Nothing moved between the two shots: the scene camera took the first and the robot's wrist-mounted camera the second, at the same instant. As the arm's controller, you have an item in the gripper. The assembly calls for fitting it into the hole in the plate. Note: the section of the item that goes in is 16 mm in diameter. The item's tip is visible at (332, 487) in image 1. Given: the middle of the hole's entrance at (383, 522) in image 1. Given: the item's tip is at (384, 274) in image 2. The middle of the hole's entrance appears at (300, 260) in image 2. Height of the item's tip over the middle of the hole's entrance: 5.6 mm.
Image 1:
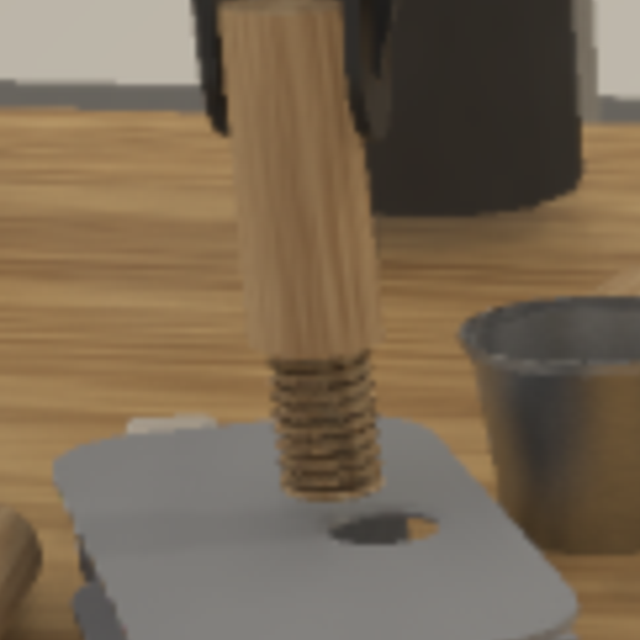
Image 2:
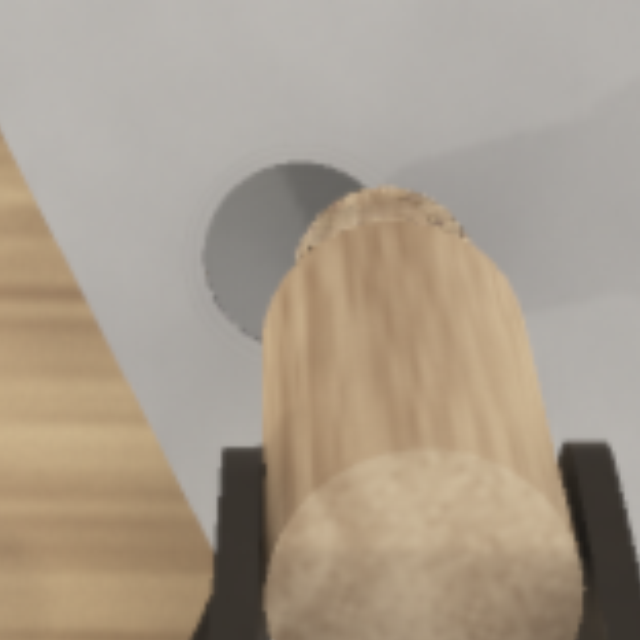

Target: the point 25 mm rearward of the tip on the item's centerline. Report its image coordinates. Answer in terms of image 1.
(315, 325)
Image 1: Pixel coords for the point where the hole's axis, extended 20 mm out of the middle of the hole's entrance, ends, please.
(371, 395)
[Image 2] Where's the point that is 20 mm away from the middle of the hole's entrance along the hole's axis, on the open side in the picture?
(299, 323)
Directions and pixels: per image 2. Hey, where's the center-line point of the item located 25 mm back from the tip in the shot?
(395, 359)
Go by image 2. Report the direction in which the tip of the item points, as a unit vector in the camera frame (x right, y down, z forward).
[-0.02, -0.36, 0.93]
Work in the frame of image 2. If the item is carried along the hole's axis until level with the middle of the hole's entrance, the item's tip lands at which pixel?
(382, 258)
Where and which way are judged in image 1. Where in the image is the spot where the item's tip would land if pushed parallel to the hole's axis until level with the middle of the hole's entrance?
(336, 522)
